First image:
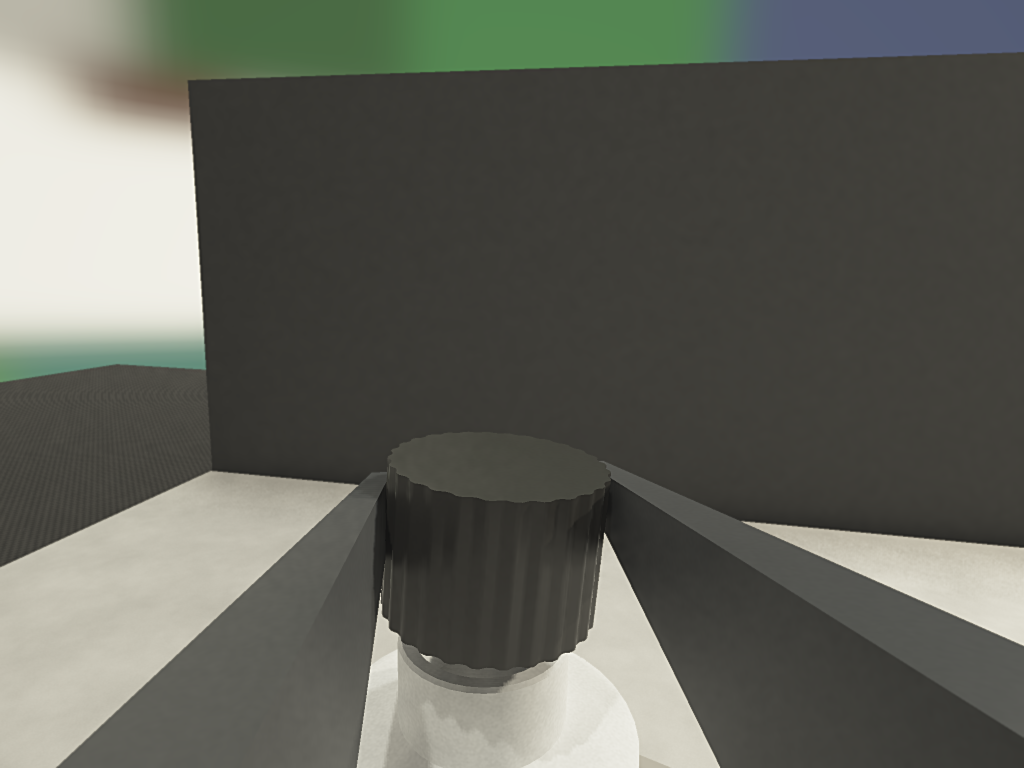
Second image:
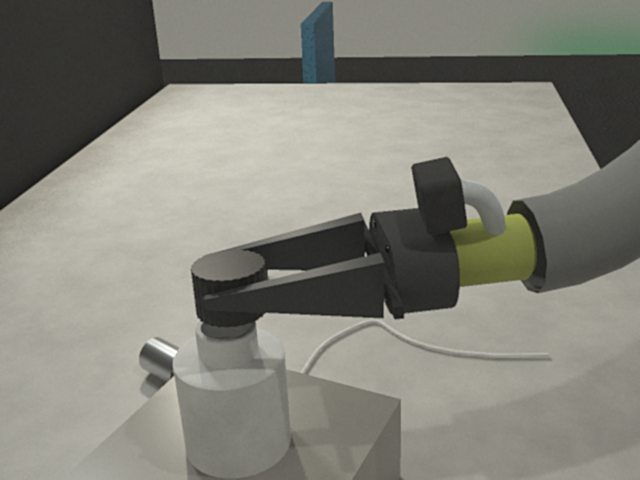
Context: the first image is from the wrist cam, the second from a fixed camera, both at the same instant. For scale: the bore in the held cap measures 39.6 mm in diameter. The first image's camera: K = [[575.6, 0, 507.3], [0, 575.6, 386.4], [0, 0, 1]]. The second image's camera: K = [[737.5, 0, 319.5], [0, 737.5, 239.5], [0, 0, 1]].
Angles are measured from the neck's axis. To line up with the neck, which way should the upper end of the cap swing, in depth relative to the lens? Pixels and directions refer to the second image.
Toward the lens
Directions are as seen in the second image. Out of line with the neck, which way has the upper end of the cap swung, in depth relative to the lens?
Away from the lens
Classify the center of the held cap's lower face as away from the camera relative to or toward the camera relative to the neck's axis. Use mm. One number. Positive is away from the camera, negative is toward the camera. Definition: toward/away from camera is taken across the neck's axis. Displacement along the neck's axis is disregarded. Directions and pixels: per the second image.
0.1
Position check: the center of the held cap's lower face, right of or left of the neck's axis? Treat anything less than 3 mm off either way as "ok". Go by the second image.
Right
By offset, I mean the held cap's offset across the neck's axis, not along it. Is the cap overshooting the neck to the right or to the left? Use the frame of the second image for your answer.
right
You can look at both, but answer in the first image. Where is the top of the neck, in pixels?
(484, 630)
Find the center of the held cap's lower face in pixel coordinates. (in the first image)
(488, 600)
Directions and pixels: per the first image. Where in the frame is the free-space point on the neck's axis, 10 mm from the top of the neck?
(485, 589)
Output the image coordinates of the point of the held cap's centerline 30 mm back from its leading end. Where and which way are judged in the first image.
(499, 463)
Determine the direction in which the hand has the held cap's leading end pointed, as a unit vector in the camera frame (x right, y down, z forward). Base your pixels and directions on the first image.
[-0.08, 0.98, 0.17]
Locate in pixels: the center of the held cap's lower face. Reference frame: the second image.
(232, 309)
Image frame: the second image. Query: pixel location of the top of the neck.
(225, 325)
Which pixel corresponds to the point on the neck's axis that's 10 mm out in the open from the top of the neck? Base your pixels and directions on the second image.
(224, 311)
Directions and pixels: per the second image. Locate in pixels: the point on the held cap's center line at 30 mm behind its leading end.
(227, 265)
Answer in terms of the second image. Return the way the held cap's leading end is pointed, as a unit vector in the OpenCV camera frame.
[0.04, 0.92, 0.38]
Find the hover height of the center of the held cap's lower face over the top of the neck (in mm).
10.4 mm
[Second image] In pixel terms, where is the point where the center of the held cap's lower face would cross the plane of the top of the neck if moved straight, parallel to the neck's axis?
(234, 324)
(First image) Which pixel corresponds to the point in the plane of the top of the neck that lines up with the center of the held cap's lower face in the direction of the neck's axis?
(487, 645)
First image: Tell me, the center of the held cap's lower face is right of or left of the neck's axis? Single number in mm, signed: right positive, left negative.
0.7
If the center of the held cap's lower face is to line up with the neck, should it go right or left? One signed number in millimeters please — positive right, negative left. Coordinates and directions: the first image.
-0.7
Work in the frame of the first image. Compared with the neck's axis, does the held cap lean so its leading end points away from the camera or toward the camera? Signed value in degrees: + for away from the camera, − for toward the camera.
0
